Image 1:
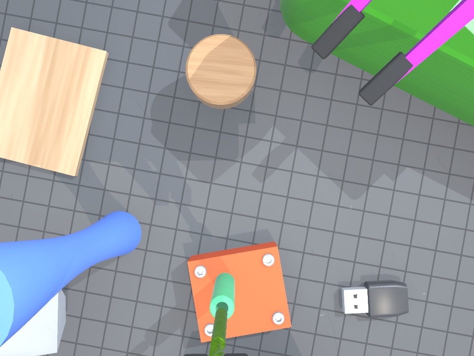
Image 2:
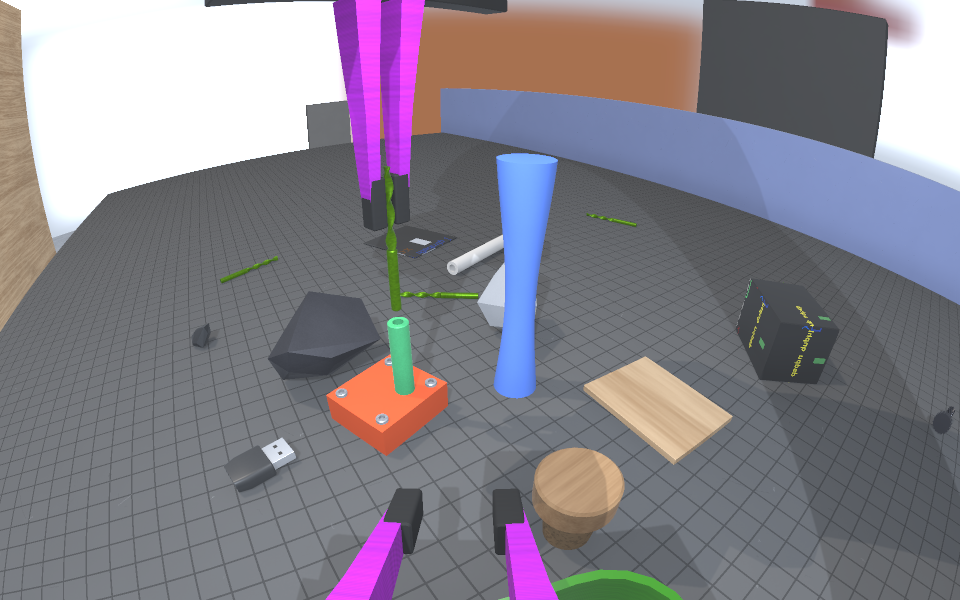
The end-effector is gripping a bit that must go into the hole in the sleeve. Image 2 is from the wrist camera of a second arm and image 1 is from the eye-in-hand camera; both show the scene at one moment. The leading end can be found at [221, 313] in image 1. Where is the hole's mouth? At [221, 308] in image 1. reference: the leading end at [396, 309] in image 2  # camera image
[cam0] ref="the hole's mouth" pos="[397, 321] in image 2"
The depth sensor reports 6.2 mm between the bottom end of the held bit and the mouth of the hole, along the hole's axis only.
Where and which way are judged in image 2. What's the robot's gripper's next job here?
It's lined up and straight, so slide it straight in.
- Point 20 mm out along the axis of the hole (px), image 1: [219, 328]
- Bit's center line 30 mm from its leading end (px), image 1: [217, 349]
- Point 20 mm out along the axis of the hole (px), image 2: [394, 279]
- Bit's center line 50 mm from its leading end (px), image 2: [388, 193]
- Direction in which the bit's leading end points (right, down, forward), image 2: [-0.01, 0.88, 0.47]
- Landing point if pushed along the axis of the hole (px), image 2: [397, 321]
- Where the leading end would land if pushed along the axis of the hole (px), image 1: [222, 308]
